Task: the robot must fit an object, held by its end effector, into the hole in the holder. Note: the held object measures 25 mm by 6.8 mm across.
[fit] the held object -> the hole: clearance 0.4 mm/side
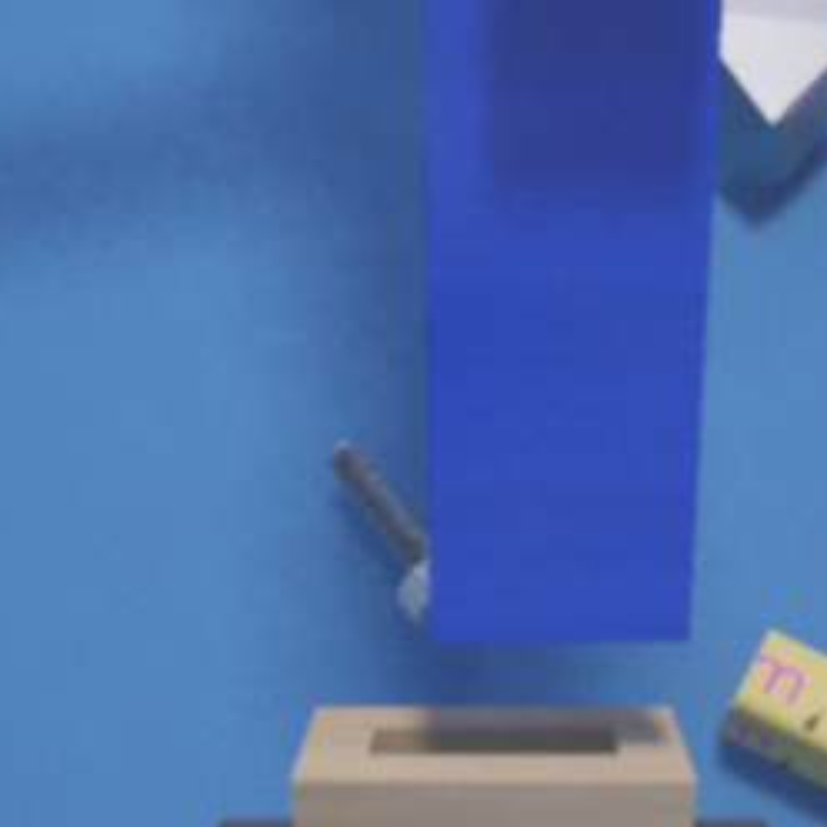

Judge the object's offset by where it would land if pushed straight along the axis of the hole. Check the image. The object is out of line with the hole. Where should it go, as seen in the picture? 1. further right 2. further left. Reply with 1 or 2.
2
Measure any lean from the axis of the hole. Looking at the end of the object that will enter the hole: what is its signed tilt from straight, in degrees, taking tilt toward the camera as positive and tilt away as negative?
4°
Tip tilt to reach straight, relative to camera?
4° away from the camera.
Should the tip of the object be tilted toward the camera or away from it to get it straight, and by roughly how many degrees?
Away from the camera, 4°
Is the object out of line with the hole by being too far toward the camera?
Yes
